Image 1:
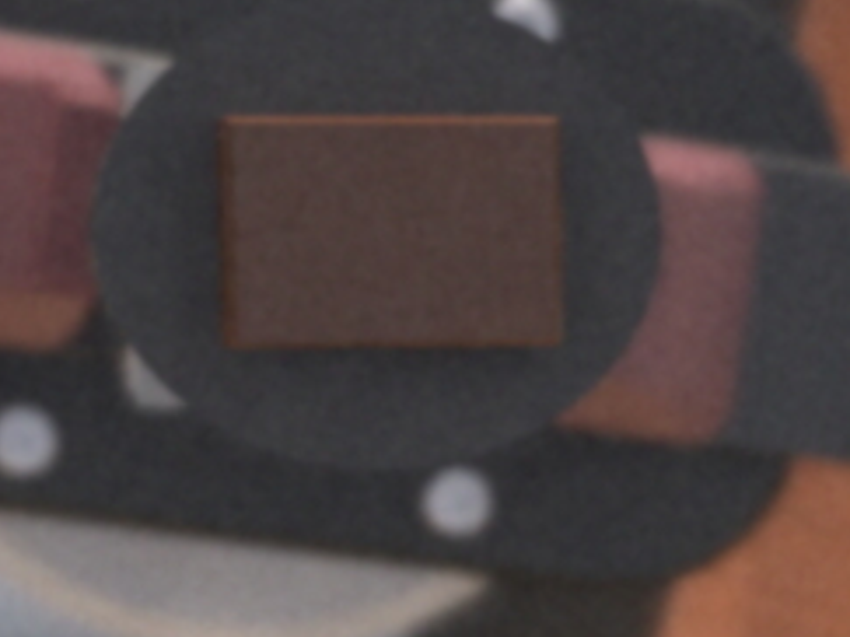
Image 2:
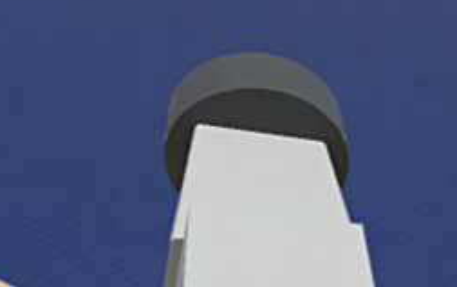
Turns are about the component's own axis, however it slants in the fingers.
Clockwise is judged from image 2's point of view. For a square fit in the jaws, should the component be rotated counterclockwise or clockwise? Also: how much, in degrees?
counterclockwise, 9°
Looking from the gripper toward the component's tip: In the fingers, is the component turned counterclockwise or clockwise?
clockwise
